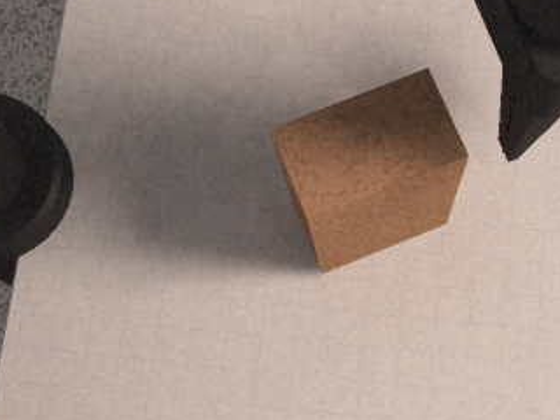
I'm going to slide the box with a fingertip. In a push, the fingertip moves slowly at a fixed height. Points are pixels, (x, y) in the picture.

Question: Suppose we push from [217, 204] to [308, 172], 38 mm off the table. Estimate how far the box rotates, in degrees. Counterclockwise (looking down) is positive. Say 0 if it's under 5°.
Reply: -7
